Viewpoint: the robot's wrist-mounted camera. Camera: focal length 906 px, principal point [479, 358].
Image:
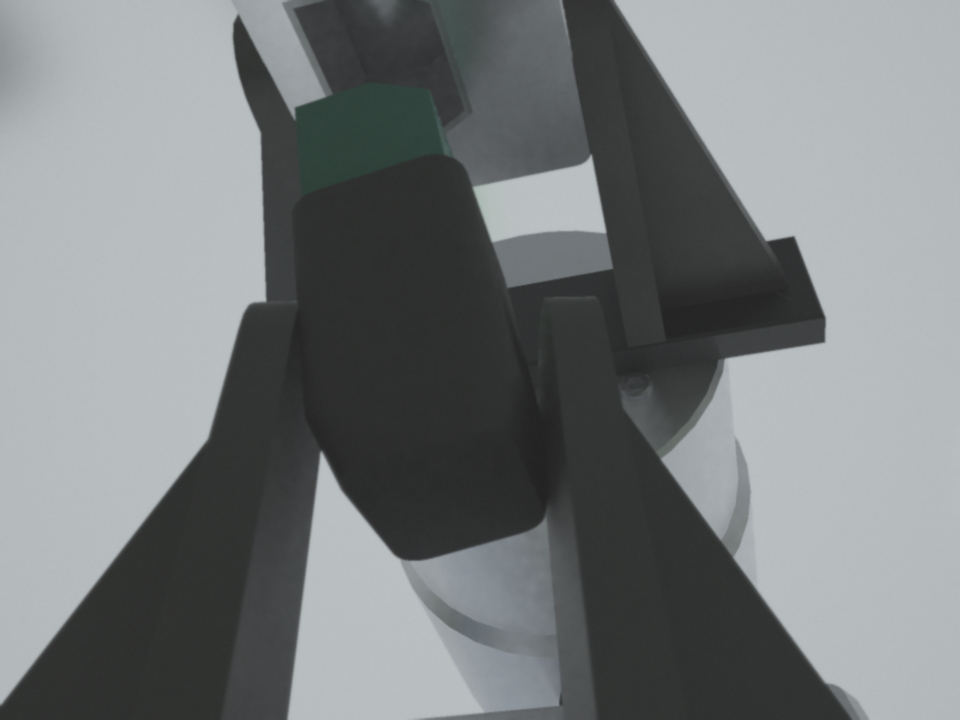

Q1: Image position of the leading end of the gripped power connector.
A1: [388, 157]

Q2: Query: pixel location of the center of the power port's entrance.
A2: [388, 73]

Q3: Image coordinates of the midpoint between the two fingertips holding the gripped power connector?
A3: [428, 332]

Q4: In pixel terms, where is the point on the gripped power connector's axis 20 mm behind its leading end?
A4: [411, 285]

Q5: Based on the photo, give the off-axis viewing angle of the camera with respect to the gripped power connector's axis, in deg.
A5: 39.2

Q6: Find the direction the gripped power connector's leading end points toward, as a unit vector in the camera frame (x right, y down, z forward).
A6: [-0.17, -0.77, 0.61]

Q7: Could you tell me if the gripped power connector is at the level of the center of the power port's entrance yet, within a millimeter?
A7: No

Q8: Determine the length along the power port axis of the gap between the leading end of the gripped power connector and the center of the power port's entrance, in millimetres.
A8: 8

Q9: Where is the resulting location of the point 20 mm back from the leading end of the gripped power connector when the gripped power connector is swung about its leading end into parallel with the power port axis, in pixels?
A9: [381, 291]

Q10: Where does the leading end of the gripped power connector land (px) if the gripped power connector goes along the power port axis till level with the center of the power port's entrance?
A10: [391, 111]

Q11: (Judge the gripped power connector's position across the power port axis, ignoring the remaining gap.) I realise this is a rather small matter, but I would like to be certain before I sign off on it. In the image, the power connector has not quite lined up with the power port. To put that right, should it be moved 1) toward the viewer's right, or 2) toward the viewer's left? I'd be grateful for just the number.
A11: 2

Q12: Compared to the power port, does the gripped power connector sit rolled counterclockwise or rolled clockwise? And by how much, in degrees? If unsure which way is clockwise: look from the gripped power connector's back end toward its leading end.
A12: 0.1° counterclockwise

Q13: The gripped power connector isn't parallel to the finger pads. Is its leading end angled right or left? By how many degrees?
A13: 8.7° left

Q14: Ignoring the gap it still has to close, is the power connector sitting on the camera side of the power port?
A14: No

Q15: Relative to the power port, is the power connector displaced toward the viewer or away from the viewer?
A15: Away from the viewer

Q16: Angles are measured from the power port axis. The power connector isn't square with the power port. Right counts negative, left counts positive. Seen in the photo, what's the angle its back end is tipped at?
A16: -8.4°

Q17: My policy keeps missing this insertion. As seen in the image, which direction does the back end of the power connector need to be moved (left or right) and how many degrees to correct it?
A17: Left, 8.4 degrees

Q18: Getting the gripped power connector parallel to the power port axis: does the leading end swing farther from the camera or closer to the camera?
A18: Closer

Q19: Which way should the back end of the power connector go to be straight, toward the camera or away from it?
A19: Away from the camera, by 2.8°.
